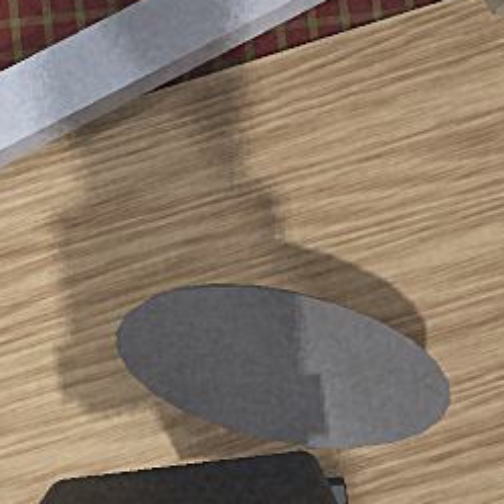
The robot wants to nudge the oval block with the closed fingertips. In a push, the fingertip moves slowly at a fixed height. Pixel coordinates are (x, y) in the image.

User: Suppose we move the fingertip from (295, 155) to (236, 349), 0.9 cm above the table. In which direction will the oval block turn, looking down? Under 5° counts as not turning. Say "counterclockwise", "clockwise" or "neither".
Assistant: counterclockwise

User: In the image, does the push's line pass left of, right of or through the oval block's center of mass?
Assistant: Left of it

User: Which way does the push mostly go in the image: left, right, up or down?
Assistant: down
